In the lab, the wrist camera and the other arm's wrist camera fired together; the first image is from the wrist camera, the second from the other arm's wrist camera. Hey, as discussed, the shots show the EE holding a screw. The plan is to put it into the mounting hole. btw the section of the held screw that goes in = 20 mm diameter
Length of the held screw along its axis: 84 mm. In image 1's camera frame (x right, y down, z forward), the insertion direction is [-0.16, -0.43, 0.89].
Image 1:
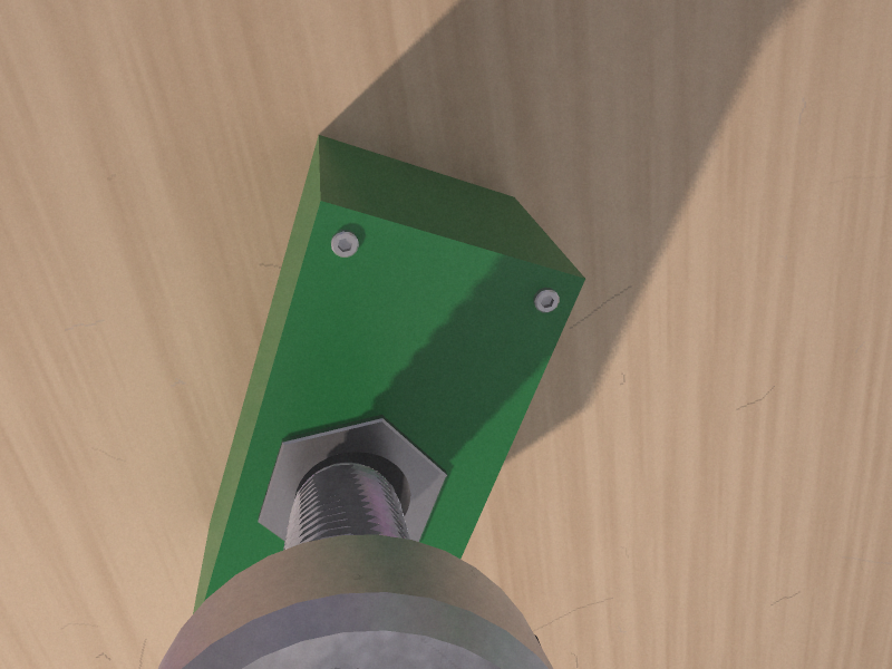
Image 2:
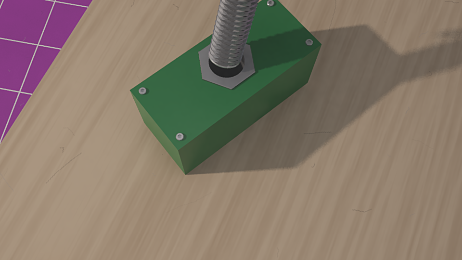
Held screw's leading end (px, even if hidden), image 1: [346, 513]
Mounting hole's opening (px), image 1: [353, 499]
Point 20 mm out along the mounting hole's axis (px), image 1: [359, 576]
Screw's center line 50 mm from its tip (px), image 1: [351, 640]
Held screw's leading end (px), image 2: [224, 57]
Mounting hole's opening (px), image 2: [226, 61]
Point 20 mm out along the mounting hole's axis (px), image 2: [226, 43]
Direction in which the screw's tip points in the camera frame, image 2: [-0.20, 0.63, 0.75]
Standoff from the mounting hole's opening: 3.5 mm
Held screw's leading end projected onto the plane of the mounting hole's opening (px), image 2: [224, 60]
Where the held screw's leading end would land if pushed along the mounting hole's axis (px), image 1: [345, 501]

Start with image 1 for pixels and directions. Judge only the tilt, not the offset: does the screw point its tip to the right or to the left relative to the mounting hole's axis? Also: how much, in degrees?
Right, 0.1°

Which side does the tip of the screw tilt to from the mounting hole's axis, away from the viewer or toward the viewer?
Away

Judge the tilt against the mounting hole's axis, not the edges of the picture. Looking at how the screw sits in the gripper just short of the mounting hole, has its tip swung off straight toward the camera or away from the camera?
Its tip has swung 22.0° away from the camera.

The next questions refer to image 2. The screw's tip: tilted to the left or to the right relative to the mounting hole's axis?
Left

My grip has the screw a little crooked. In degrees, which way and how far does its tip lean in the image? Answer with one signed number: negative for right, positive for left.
11.3°
